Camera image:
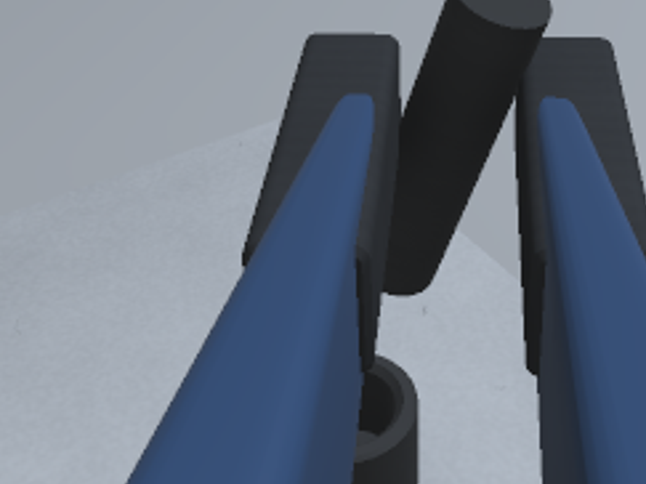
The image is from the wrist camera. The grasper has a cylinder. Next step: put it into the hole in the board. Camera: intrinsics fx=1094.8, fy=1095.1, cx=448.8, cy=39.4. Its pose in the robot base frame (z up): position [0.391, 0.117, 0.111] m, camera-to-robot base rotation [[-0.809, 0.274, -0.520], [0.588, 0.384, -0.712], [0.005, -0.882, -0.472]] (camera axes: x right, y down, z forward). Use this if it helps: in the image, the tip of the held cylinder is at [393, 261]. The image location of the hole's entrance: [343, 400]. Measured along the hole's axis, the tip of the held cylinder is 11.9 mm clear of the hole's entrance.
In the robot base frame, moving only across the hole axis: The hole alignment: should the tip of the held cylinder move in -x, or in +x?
+x
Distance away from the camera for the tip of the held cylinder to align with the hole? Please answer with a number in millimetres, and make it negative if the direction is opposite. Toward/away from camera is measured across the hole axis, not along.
-5
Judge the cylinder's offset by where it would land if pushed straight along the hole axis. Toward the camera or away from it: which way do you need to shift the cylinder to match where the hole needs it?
Toward
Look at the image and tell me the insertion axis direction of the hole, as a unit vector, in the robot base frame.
[0.00, 0.00, -1.00]
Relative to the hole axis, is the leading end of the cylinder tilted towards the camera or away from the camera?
away
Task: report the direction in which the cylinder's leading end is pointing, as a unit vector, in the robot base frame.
[0.16, -0.28, -0.95]
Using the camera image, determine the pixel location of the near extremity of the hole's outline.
[343, 442]
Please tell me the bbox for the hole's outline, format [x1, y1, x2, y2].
[291, 362, 395, 442]
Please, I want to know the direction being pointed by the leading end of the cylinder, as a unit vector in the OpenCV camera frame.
[-0.30, 0.77, 0.56]
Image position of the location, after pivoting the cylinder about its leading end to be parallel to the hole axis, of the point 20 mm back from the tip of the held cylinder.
[389, 78]
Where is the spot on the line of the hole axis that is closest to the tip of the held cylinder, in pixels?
[338, 304]
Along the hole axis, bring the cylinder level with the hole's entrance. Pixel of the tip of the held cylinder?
[396, 355]
